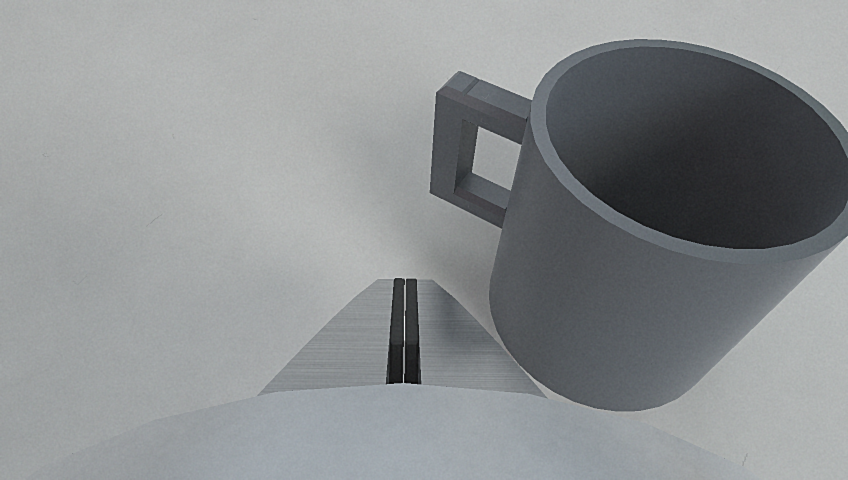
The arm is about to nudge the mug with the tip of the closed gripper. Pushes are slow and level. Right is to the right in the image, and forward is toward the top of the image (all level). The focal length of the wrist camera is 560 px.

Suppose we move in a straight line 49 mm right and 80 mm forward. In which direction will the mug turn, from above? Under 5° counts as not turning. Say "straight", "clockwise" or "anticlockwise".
clockwise

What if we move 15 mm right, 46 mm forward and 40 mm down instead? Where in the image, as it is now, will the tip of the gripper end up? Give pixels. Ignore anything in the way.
(451, 254)

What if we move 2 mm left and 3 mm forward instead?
(397, 303)

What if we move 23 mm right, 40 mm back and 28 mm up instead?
(567, 461)

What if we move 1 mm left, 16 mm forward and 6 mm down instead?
(402, 269)
